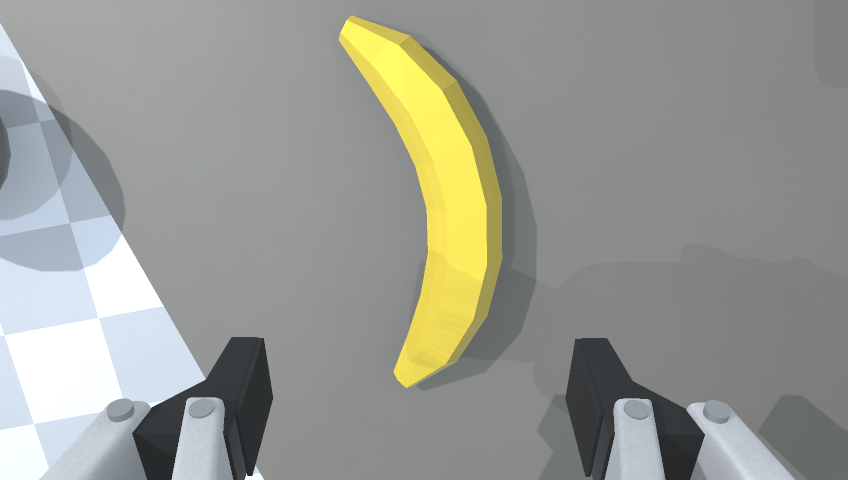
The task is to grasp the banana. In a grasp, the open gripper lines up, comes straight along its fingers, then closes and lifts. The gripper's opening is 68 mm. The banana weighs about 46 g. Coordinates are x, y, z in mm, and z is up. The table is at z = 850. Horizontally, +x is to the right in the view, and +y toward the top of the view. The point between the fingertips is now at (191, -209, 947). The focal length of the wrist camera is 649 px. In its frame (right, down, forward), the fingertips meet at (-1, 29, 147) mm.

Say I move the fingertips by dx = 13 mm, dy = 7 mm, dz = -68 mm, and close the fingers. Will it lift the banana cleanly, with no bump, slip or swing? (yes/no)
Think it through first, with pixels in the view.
Open fingertips: (354, 267) and (562, 268)
Their height above the table: 29 mm
Way in: clear.
Between the pads: nothing. They close 3 mm short of it.
Answer: no
